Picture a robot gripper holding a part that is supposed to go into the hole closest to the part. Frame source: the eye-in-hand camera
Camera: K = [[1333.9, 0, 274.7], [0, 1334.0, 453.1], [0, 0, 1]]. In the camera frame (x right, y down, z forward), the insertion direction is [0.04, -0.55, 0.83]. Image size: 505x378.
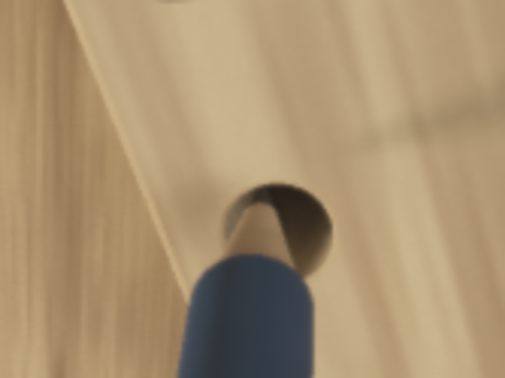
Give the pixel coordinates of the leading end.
(262,192)

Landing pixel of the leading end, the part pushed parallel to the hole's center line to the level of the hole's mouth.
(264,174)

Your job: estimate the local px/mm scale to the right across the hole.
8.0

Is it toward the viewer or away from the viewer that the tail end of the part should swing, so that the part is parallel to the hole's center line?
toward

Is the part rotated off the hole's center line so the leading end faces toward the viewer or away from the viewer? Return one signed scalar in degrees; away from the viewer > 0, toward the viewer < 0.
-2

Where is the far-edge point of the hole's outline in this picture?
(273,285)

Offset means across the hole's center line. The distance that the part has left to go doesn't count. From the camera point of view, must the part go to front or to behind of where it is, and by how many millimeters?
To behind, 8 mm

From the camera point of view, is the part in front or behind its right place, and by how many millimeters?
In front, 8 mm

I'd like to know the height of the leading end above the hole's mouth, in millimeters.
6 mm

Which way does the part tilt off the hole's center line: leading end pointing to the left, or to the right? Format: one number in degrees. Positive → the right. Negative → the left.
-1

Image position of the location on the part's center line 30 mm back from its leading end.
(250,320)

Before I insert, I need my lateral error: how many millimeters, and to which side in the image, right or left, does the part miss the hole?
2 mm, left

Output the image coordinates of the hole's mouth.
(278,236)

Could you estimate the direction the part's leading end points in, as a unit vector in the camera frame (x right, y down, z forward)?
[0.03, -0.59, 0.81]

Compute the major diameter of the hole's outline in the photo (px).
110 px

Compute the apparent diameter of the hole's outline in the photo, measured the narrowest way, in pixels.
101 px

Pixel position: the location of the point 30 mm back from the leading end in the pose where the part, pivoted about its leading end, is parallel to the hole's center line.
(248,308)
